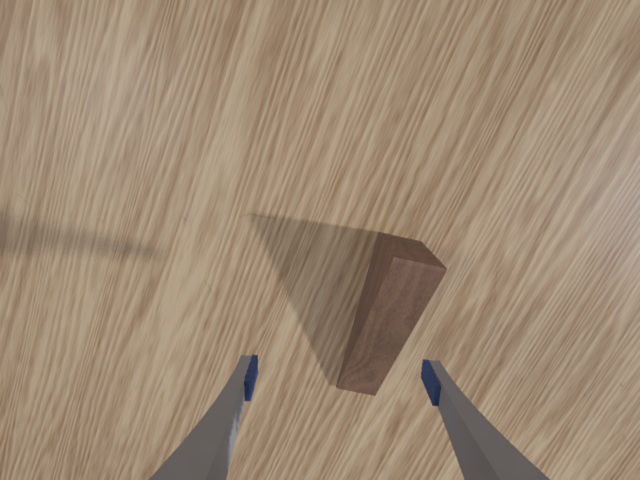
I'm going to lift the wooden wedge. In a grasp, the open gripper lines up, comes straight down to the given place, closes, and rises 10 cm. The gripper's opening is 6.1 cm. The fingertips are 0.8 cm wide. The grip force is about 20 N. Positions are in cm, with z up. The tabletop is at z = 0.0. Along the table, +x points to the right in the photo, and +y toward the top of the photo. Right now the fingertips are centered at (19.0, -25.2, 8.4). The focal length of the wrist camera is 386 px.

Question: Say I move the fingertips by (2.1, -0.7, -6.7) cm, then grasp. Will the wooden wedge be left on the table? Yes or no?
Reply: No

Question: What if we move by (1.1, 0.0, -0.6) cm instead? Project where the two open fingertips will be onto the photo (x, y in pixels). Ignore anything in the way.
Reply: (288, 354) and (444, 358)

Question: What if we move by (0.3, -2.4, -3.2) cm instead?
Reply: (277, 369) and (407, 373)

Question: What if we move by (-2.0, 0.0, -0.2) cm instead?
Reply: (207, 361) and (368, 365)

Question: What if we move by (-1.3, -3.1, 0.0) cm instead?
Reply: (229, 432) and (383, 436)

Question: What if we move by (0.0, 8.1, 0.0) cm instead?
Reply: (247, 140) and (438, 146)

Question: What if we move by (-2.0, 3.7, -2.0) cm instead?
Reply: (210, 252) and (363, 257)
